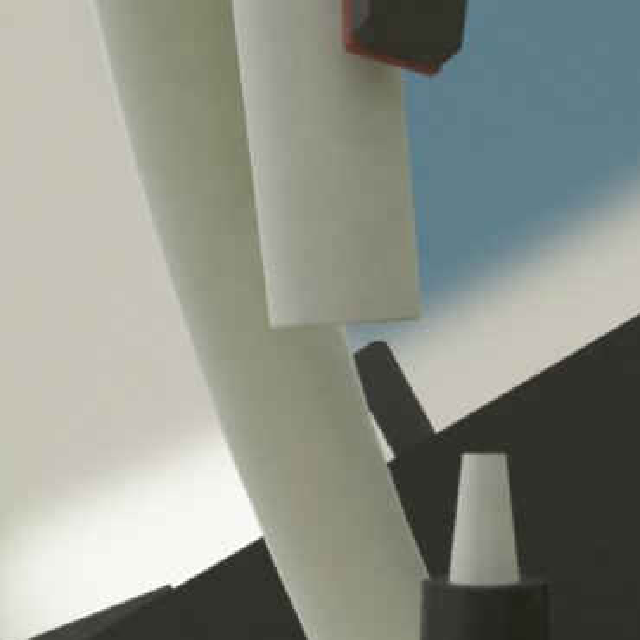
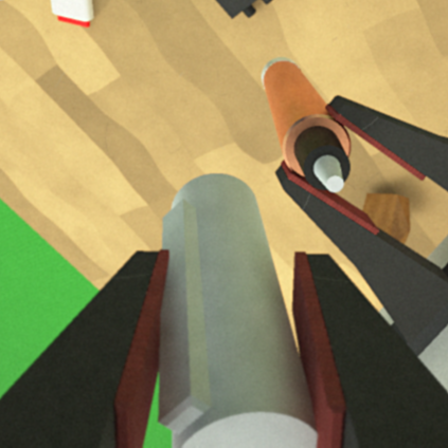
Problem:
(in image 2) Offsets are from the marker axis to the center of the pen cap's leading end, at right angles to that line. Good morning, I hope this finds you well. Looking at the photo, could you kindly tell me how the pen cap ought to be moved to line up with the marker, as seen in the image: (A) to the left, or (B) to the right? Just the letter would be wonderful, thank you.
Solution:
B
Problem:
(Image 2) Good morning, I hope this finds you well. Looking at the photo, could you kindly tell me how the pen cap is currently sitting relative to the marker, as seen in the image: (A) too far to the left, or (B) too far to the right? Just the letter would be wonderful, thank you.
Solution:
A
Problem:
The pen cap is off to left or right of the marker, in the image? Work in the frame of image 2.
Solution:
Left
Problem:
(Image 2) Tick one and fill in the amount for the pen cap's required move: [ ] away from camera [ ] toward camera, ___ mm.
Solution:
Away from camera, 4.4 mm
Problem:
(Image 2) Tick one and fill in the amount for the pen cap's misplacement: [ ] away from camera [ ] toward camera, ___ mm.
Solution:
Toward camera, 4.4 mm
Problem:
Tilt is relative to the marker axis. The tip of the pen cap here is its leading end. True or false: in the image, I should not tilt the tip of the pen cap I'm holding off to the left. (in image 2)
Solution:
True
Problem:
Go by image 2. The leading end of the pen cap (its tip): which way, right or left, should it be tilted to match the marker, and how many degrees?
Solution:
Right, 4°
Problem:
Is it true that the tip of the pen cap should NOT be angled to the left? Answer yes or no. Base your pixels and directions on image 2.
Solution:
yes
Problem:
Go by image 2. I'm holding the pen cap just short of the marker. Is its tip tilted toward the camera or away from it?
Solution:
Toward the camera.
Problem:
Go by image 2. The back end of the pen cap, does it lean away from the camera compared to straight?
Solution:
Yes
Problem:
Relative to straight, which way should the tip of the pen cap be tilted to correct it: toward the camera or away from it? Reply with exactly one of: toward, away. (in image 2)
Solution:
away
